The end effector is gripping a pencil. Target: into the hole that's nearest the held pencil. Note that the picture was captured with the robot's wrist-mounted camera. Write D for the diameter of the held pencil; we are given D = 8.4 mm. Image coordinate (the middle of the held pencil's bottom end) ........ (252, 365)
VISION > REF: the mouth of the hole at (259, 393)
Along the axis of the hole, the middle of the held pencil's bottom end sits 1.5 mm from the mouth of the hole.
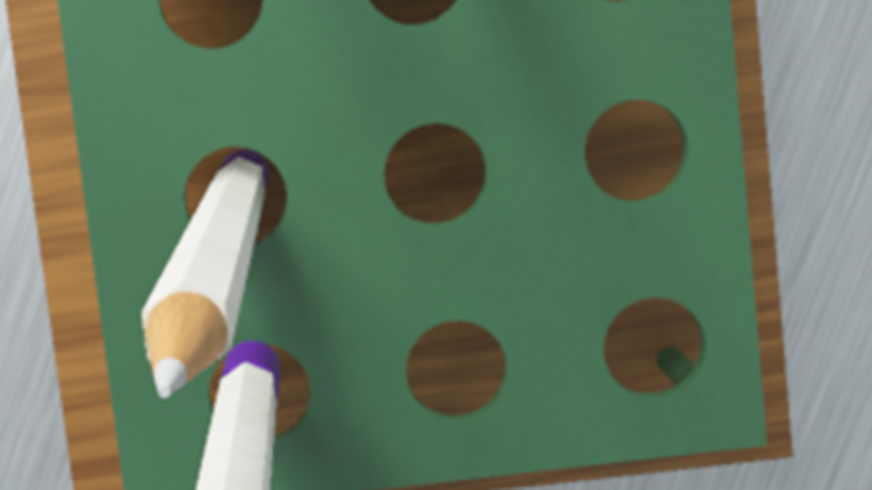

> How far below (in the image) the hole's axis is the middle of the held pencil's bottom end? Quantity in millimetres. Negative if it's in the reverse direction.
-4.7

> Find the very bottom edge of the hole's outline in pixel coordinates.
(259, 442)

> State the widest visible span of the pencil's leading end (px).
42 px

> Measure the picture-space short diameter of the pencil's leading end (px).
41 px

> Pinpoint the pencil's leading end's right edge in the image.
(273, 365)

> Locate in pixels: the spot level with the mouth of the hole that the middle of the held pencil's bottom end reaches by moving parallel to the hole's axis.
(253, 363)

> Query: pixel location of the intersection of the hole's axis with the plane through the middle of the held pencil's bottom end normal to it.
(259, 395)
